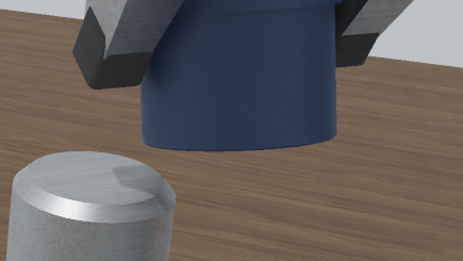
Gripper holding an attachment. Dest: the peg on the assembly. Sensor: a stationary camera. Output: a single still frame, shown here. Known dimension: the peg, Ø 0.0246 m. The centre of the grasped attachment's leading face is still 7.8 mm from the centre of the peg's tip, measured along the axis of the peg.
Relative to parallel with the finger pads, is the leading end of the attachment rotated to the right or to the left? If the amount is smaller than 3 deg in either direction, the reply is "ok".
ok
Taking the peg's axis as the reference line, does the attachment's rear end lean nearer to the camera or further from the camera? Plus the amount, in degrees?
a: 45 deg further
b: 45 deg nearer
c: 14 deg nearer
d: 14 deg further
d
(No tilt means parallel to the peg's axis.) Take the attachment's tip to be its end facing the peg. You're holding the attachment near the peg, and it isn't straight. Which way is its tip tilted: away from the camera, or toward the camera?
toward
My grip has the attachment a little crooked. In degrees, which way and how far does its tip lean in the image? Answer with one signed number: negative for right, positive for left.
-9°
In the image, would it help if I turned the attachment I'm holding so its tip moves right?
No
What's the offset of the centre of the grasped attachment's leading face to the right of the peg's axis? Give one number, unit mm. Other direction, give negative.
+20.4
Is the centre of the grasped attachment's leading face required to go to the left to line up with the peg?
Yes
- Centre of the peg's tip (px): (95, 176)
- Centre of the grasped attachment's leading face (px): (238, 138)
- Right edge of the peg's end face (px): (164, 185)
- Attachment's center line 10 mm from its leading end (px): (237, 71)
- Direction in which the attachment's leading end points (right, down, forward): [0.05, 0.98, 0.19]
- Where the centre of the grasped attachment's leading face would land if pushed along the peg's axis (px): (232, 187)
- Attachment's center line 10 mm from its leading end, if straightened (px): (247, 74)
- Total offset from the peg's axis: 20.5 mm
